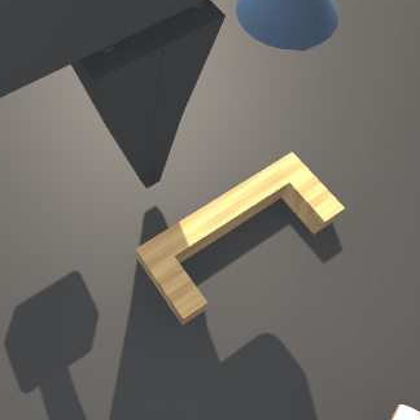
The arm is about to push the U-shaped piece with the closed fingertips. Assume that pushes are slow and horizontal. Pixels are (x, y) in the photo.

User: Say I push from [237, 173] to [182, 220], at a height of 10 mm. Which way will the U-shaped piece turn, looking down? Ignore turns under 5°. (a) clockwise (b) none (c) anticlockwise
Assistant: b
